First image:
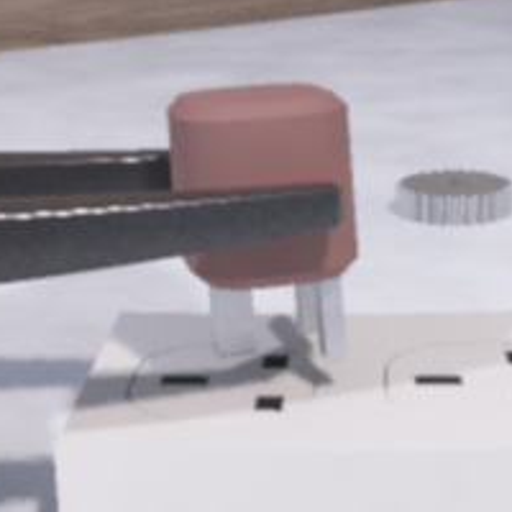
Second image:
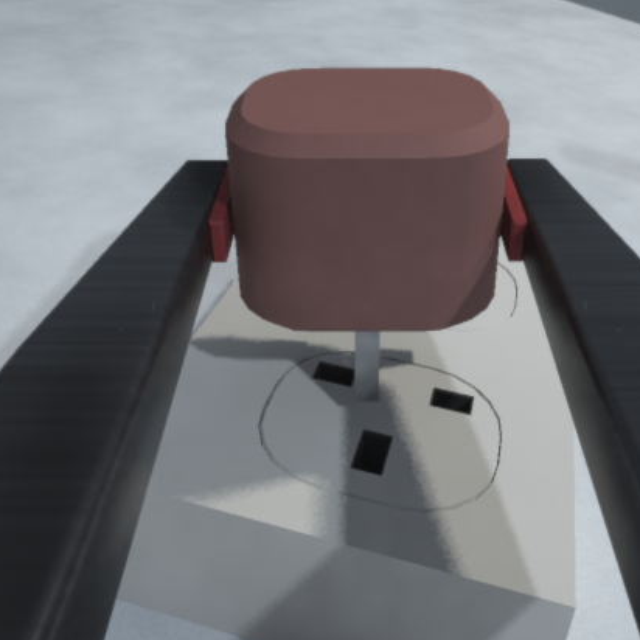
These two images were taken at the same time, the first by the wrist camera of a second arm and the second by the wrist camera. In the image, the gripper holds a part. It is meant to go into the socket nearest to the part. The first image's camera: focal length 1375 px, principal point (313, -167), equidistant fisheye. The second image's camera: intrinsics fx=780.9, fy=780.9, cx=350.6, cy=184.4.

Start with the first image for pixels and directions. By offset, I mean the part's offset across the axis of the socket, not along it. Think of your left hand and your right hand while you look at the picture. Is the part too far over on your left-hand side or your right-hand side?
It's too far over on the right-hand side.

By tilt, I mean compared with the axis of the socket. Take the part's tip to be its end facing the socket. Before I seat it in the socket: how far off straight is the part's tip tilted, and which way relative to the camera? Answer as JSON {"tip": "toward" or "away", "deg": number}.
{"tip": "toward", "deg": 4.8}

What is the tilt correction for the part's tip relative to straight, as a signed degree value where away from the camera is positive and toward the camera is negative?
+4.8°

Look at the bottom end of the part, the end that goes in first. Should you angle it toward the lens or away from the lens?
away

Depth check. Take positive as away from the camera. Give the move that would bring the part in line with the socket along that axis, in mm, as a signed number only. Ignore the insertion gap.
-4.6

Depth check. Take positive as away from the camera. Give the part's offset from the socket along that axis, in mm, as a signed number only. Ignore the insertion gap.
+4.6

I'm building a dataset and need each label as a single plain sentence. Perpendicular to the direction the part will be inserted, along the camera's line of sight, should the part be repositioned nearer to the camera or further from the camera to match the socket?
It should be repositioned nearer to the camera.

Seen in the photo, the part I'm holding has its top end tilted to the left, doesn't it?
Yes

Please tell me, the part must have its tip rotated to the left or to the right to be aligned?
To the left.
